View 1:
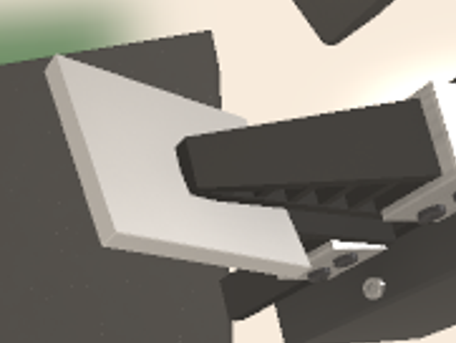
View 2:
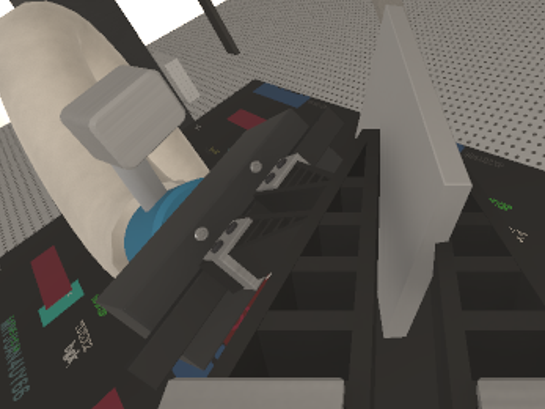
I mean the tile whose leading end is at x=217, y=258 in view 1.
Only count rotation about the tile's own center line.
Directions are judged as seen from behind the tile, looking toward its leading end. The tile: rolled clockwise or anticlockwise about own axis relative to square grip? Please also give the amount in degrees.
anticlockwise, 9°

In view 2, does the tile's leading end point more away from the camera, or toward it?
away

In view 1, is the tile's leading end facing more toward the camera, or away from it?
toward
